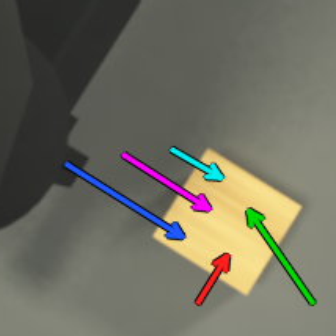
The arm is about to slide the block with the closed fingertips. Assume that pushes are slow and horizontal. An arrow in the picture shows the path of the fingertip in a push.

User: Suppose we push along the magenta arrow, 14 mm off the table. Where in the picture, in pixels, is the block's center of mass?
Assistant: (229, 222)

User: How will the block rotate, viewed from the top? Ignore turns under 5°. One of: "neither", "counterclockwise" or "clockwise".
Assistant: neither
